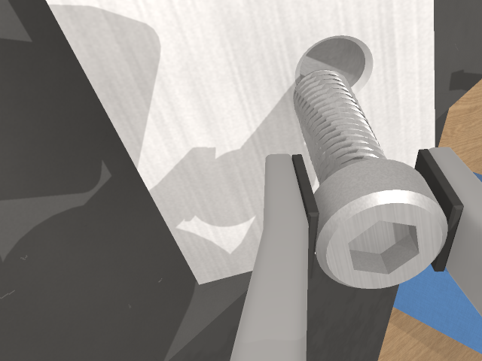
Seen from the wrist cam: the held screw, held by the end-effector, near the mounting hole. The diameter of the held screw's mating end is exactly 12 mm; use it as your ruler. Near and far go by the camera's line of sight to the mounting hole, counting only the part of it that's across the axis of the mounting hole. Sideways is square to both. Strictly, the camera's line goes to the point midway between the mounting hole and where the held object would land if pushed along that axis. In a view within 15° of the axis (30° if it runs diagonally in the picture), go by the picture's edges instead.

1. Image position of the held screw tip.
(320, 94)
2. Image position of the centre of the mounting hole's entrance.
(334, 71)
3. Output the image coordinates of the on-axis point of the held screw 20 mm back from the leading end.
(342, 147)
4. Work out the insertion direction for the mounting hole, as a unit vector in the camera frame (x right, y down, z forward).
[-0.13, -0.68, 0.72]
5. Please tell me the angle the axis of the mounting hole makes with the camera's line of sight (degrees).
36
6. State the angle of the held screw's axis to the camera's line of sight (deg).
30
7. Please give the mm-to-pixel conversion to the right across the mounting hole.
5.1
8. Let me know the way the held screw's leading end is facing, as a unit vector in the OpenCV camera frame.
[-0.08, -0.59, 0.80]
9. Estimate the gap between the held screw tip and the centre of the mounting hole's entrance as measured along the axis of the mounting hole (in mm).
1.8
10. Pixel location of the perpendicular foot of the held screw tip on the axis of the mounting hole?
(336, 76)
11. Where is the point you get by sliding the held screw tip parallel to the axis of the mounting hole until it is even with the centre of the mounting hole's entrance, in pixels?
(318, 89)
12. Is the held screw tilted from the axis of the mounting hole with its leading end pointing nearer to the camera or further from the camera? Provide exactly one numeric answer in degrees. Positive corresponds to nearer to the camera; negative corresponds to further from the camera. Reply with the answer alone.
-8
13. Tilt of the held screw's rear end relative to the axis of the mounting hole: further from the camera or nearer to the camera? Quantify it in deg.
8° nearer
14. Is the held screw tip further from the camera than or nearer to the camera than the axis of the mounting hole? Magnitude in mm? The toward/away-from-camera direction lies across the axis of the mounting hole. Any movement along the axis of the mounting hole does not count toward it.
2.6 mm further
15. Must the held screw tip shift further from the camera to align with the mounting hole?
no
